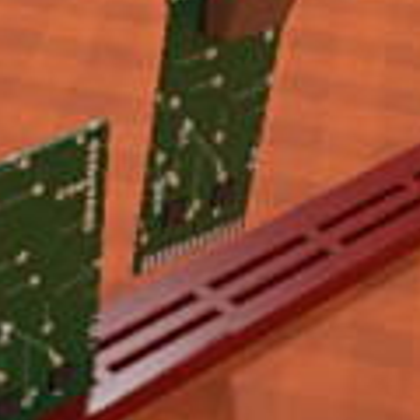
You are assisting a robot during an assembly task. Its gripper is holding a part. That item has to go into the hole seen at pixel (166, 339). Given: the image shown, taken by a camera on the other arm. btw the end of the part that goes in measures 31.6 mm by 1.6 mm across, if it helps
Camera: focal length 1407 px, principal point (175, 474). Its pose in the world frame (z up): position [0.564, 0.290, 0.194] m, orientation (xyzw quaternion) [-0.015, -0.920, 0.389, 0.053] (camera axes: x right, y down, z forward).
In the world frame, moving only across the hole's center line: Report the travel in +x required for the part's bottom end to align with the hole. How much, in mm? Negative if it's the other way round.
4
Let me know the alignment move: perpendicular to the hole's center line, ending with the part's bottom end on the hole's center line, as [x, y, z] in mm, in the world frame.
[3.7, 7.4, 0.0]
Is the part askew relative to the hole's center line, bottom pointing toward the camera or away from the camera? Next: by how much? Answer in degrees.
3° toward
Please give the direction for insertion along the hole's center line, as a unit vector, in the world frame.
[0.00, 0.00, -1.00]
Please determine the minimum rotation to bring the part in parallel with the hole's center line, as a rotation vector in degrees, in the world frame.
[-3, 3, 0]
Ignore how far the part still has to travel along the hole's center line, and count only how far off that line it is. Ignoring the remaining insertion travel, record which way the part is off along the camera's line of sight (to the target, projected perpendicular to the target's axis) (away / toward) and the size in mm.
Away, 8 mm
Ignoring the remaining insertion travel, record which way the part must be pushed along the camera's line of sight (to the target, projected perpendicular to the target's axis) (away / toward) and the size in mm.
Toward, 8 mm
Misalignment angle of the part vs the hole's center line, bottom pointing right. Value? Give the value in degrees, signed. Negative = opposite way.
-3
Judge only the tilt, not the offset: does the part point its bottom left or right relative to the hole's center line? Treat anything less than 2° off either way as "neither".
left
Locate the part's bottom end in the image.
(188, 252)
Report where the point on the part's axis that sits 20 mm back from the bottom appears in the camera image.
(202, 167)
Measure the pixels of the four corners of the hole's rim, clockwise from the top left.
(105, 367), (215, 307), (224, 313), (114, 373)
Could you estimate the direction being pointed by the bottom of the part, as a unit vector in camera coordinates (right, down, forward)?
[-0.14, 0.75, 0.65]
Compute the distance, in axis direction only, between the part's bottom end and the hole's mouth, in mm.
17
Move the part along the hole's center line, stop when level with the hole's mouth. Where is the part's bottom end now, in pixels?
(181, 318)
